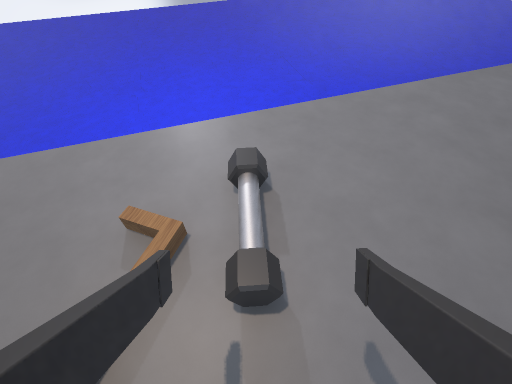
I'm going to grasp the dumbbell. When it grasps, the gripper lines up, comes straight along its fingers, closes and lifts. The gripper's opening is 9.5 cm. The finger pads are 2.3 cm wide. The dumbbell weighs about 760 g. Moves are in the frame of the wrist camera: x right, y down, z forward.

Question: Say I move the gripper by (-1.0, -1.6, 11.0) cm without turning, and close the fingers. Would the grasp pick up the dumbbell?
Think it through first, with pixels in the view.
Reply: Open fingertips: (199, 218) and (299, 216)
Their height above the table: 3.6 cm
Way in: clear.
The fingers overlap it by 0.8 cm from their tips.
They meet a corner or a slope.
That's too steep for friction to hold.
Answer: No.

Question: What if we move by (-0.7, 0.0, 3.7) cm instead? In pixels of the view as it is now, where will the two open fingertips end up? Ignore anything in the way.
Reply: (179, 253) and (322, 252)

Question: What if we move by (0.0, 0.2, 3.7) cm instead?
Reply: (189, 257) and (333, 256)

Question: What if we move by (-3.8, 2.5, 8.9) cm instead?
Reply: (161, 267) and (271, 267)

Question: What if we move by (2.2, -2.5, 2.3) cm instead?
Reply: (220, 218) and (377, 216)

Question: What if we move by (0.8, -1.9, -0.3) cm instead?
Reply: (184, 236) and (373, 234)

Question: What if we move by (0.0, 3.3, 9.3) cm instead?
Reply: (206, 275) and (313, 274)

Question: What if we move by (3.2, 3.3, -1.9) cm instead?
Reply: (229, 359) and (446, 359)

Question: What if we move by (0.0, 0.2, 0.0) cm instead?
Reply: (171, 274) and (355, 273)
